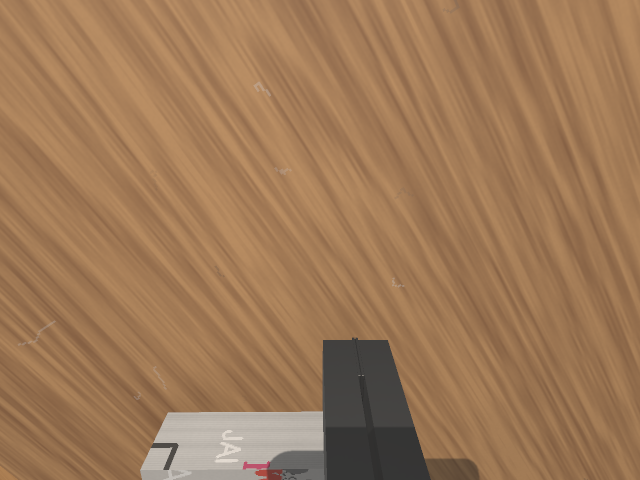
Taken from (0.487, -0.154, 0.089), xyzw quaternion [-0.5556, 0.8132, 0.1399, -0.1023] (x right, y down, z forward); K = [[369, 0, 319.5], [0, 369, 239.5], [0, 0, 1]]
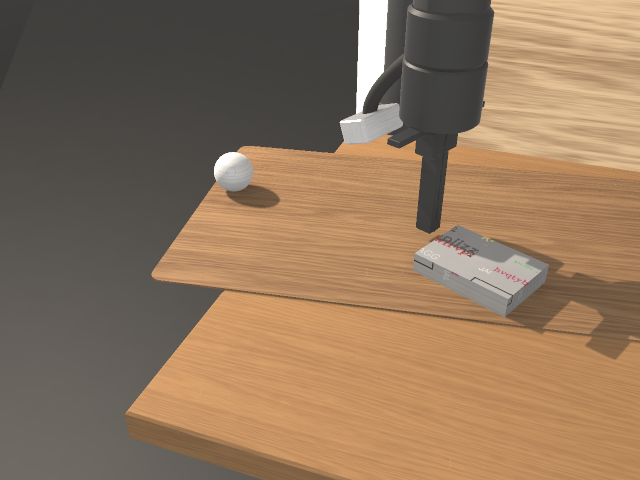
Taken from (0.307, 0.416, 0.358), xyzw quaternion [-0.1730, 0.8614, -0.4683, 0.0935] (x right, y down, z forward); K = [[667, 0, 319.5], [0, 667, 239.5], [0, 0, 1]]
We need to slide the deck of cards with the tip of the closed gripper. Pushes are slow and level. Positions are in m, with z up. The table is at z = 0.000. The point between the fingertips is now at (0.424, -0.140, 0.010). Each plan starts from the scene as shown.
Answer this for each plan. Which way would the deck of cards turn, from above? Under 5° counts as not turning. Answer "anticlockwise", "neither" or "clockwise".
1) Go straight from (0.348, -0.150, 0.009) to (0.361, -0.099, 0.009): neither
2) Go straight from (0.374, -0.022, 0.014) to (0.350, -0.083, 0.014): anticlockwise
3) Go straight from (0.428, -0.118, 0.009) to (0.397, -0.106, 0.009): neither
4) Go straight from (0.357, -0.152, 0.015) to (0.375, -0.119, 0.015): anticlockwise
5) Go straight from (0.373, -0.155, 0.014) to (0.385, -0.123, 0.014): anticlockwise
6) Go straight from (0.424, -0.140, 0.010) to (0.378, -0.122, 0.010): clockwise
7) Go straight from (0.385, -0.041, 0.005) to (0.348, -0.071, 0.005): anticlockwise
